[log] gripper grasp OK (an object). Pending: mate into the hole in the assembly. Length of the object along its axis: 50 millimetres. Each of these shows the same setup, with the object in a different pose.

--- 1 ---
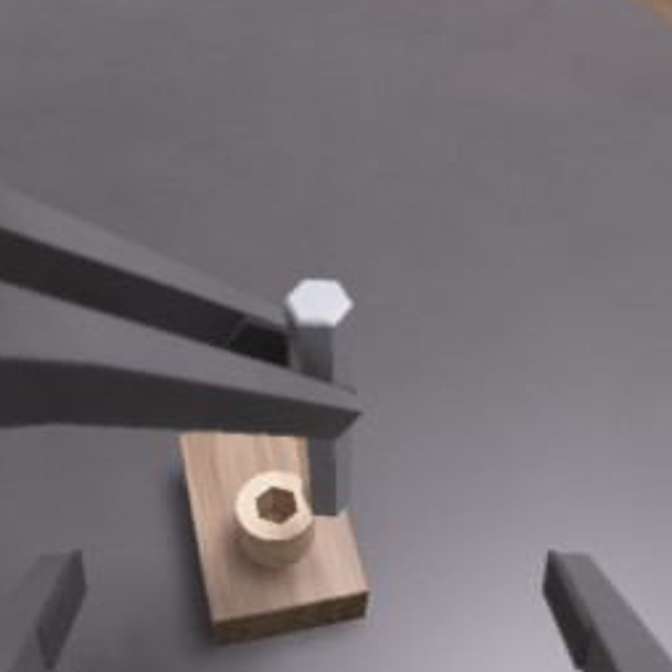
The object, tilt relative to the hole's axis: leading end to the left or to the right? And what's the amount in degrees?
Right, 3°

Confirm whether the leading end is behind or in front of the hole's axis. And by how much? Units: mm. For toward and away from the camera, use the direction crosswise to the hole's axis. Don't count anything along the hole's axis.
In front, 5.3 mm

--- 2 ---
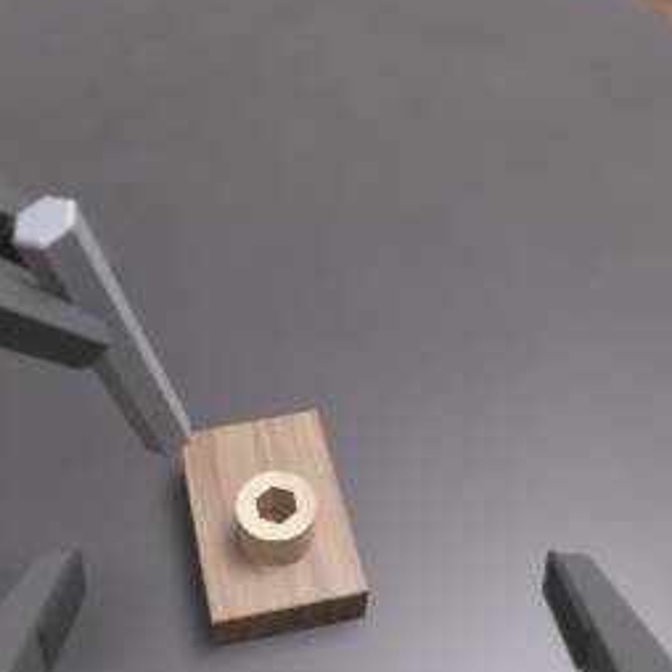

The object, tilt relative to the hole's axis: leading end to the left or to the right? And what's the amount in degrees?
Right, 9°

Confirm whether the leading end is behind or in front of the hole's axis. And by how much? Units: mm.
0.0 mm

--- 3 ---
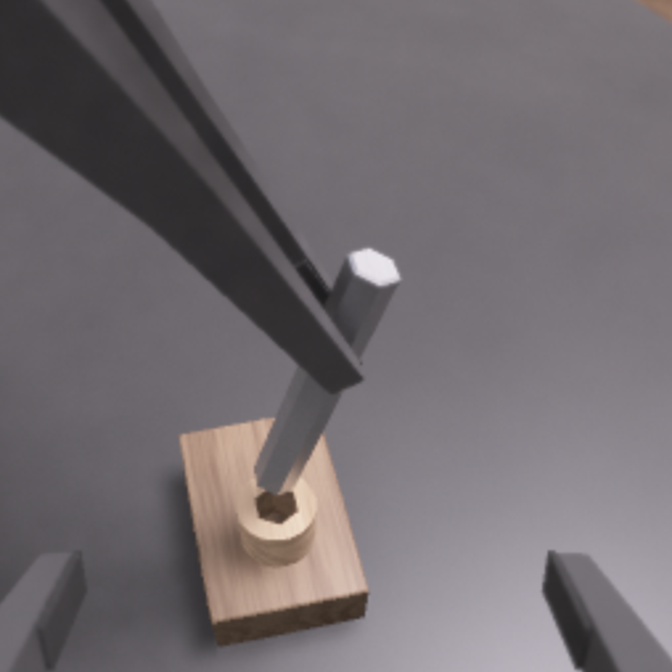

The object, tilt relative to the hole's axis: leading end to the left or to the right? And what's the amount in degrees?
Left, 18°

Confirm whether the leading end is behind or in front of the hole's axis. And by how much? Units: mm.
Behind, 2.4 mm

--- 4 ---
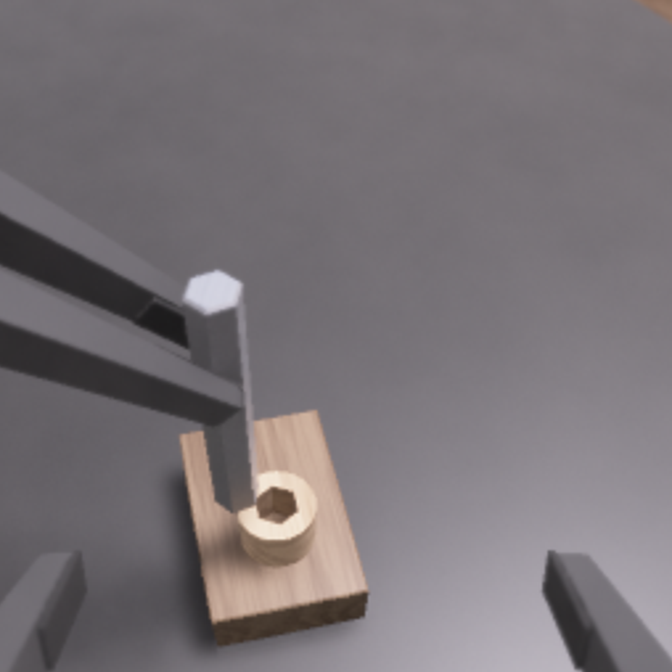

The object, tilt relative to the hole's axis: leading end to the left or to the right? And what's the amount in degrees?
0°

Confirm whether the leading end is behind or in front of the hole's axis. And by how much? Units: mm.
In front, 1.0 mm

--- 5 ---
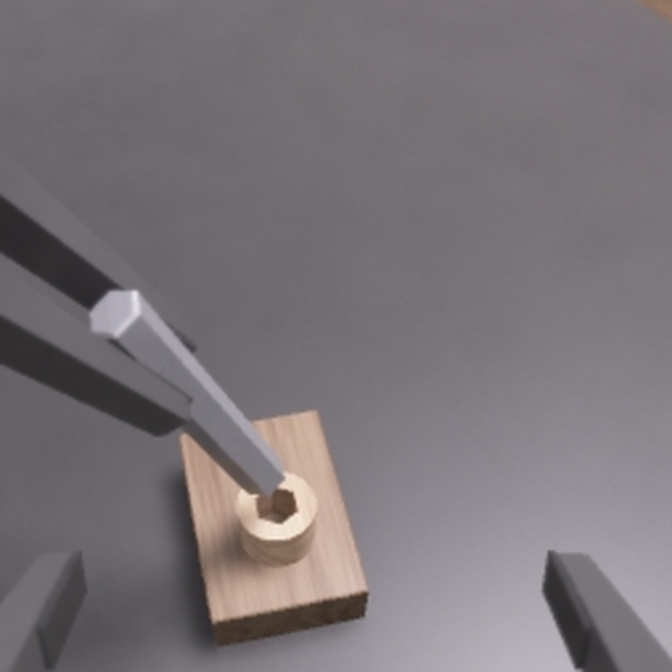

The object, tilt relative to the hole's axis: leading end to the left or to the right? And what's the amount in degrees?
Right, 21°

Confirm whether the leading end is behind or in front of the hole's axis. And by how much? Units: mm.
In front, 1.1 mm

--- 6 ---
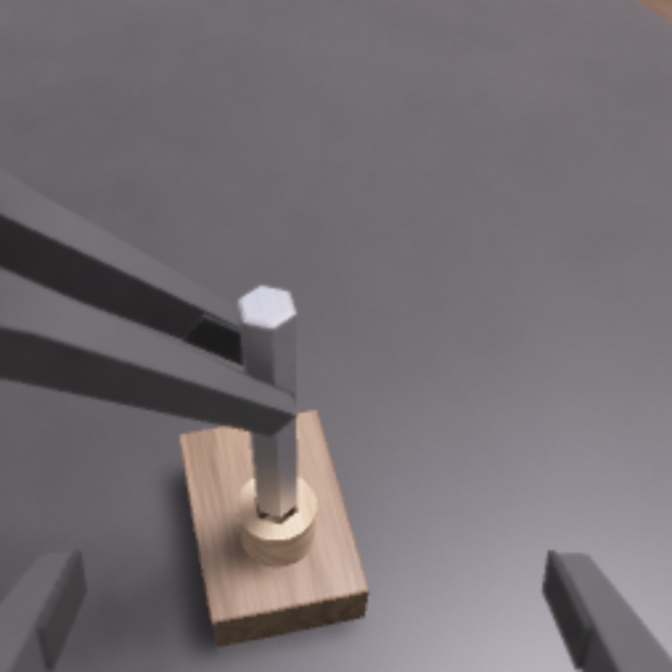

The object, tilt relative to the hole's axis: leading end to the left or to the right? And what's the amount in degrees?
0°

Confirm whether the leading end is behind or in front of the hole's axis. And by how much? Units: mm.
0.0 mm

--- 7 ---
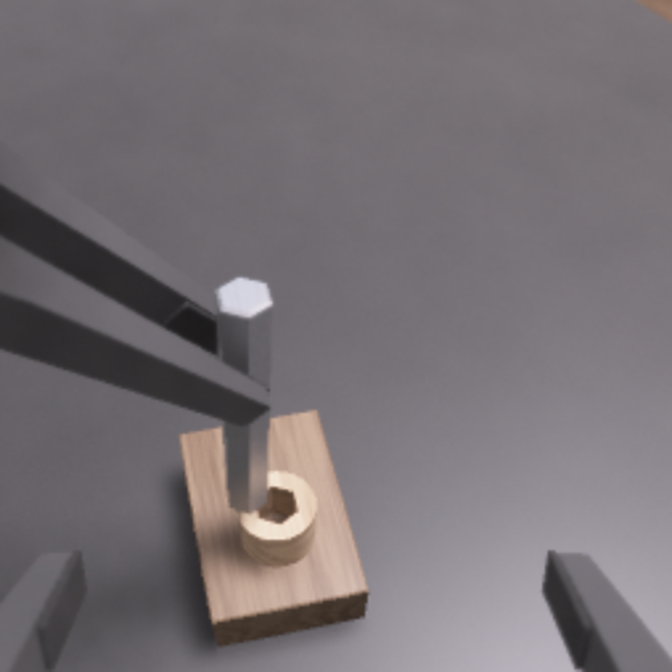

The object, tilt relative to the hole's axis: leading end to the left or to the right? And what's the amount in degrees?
Left, 3°

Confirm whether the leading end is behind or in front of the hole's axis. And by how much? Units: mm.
Behind, 1.4 mm

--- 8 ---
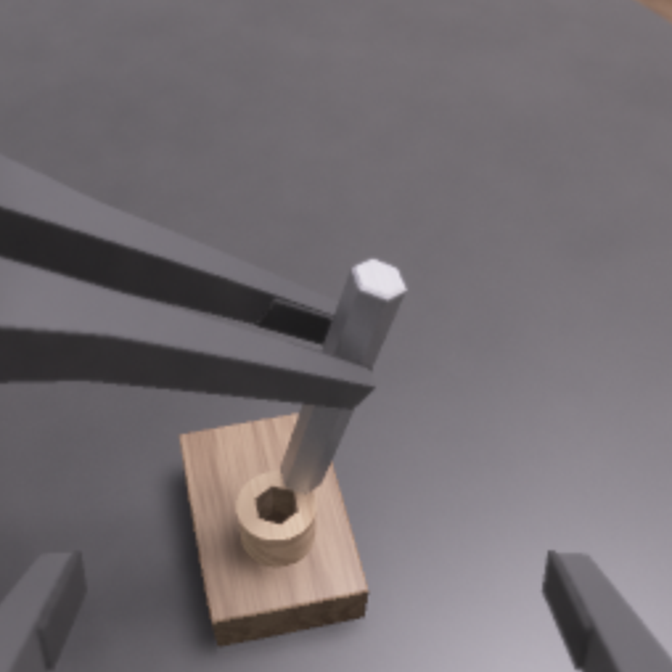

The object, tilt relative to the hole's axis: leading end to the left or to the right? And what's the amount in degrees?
Left, 13°

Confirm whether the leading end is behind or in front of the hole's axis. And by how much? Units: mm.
Behind, 3.8 mm
